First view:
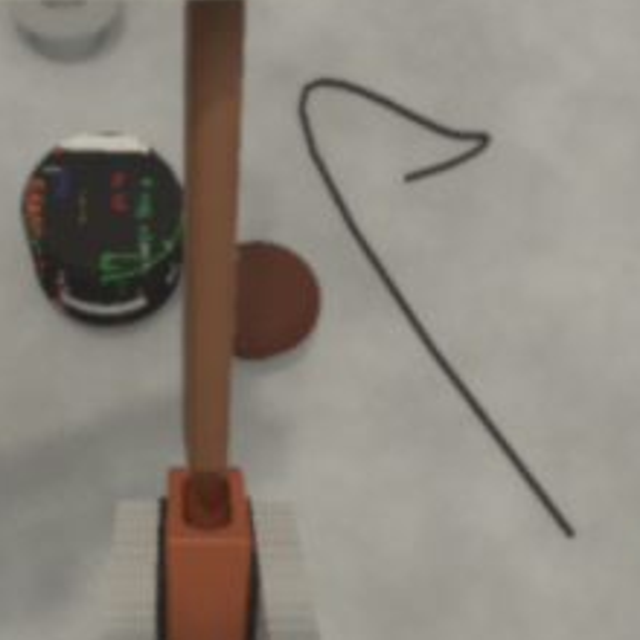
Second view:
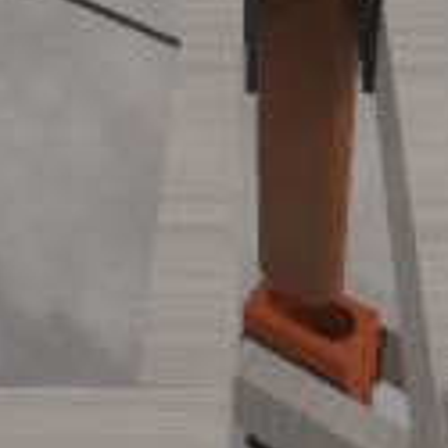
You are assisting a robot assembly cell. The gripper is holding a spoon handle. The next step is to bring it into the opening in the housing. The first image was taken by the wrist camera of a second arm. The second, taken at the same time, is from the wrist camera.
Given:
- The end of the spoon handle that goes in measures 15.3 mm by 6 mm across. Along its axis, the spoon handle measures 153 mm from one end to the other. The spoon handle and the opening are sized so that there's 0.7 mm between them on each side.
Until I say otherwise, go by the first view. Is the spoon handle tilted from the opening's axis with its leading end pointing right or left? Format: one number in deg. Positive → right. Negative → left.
-0.1

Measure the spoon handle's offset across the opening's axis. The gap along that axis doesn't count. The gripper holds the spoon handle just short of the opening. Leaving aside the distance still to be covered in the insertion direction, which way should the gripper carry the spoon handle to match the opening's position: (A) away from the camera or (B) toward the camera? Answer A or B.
B

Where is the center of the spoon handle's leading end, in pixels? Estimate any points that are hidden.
(204, 469)

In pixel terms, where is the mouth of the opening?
(206, 500)

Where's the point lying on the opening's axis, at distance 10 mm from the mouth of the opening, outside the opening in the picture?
(208, 440)

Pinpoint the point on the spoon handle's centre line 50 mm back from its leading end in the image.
(211, 88)

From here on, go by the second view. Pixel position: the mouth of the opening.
(311, 309)

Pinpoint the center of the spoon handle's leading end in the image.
(299, 291)

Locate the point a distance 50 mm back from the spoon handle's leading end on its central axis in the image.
(305, 68)

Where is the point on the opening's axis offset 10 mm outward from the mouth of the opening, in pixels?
(312, 272)

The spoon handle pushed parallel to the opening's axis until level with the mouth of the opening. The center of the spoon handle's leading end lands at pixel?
(299, 306)

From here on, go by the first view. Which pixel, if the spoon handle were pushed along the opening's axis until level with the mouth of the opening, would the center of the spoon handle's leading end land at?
(203, 493)
